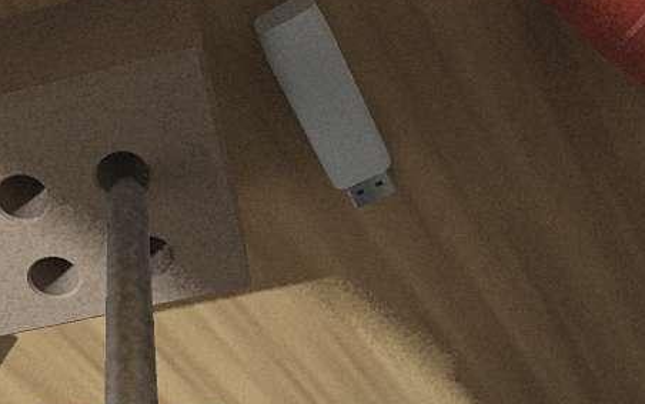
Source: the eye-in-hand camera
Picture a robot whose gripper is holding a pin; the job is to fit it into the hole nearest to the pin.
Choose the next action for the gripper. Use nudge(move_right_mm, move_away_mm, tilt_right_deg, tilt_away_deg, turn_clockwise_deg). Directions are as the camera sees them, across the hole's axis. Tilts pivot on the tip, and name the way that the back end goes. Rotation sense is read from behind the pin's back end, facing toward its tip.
nudge(-0.6, -0.7, -1, 0, 0)

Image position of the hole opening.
[122, 176]

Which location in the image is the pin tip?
[126, 186]

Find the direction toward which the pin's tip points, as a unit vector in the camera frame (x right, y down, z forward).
[-0.02, -0.61, 0.79]

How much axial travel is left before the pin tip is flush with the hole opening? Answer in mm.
1.5 mm

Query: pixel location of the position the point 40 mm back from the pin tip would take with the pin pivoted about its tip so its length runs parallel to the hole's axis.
[122, 379]

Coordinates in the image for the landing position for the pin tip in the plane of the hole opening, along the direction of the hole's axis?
[126, 180]
